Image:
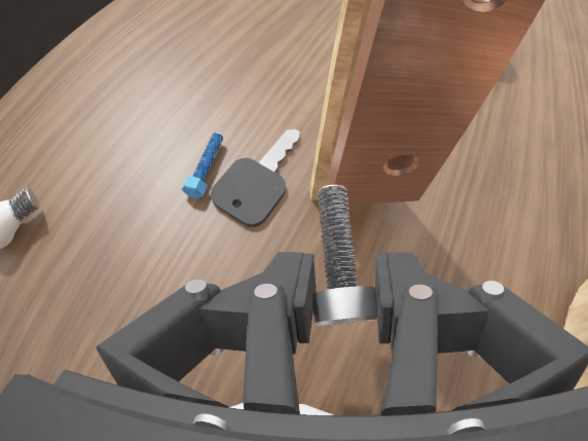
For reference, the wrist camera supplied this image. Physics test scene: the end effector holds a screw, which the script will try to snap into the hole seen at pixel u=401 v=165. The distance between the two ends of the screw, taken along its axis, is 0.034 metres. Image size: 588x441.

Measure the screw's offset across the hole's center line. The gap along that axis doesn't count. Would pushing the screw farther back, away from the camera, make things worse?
No
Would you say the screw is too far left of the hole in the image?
Yes
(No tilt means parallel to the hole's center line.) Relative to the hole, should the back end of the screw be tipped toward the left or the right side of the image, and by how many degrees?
Toward the right side, 2 degrees
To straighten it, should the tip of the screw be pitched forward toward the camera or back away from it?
The tip should be pitched back away from the camera.
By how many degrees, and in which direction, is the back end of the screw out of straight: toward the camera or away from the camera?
6°, away from the camera
